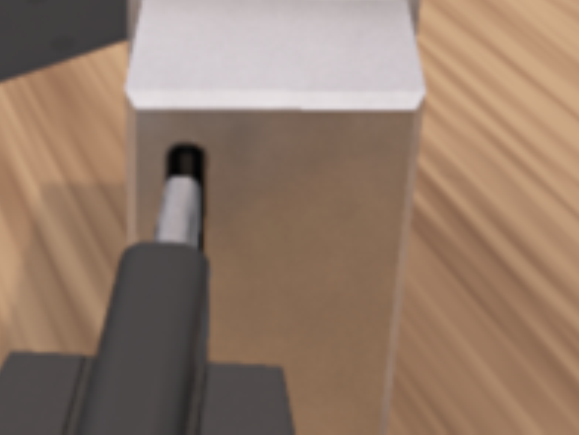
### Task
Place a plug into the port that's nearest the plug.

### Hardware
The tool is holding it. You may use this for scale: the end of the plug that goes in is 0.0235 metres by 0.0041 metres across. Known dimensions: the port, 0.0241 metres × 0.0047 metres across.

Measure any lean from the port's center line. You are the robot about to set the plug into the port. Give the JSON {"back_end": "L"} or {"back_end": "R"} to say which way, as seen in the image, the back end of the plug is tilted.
{"back_end": "L"}
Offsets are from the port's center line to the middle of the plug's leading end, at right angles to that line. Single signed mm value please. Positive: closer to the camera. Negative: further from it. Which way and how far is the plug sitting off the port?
2.1
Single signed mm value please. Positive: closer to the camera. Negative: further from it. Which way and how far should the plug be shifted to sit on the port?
-2.1
